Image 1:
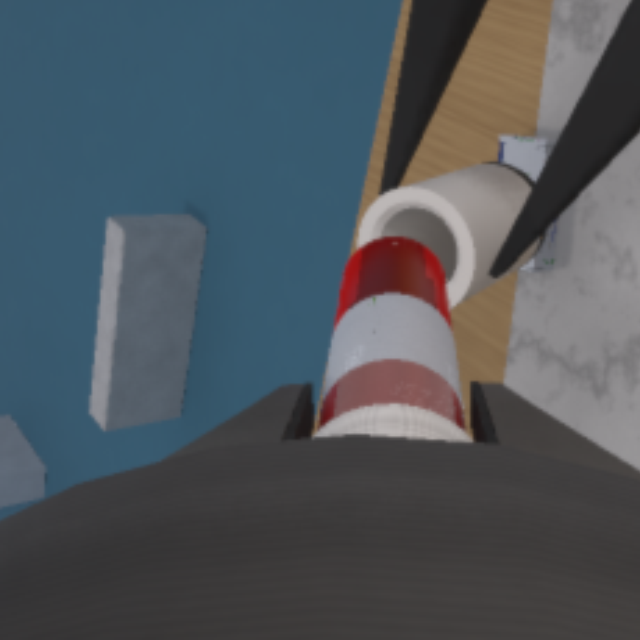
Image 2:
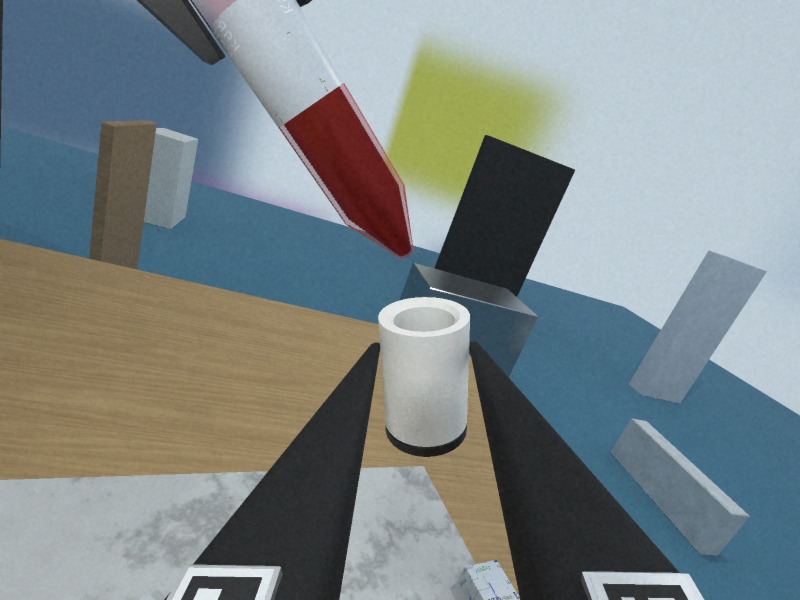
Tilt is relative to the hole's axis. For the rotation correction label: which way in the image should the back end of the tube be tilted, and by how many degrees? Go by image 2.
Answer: Right, 28°

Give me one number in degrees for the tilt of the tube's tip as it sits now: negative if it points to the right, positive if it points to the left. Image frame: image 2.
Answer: -28°

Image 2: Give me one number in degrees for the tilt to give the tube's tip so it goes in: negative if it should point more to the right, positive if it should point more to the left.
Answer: +28°

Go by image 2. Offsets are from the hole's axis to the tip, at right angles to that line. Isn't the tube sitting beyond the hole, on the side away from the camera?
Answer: No

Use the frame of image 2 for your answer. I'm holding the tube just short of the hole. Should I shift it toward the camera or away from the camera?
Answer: I should shift it away from the camera.

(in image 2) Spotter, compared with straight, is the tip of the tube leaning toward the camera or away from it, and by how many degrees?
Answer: Away from the camera, 8°

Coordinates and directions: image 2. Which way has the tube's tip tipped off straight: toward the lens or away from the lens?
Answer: Away from the lens, by 8°.

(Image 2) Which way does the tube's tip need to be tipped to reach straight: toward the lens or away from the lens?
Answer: Toward the lens, by 8°.

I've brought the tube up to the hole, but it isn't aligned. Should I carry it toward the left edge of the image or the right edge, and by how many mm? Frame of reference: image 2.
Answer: The right edge, 5.9 mm

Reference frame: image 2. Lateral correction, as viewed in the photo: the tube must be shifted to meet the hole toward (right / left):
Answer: Right

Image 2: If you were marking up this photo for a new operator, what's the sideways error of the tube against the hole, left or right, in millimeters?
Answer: Left, 5.9 mm
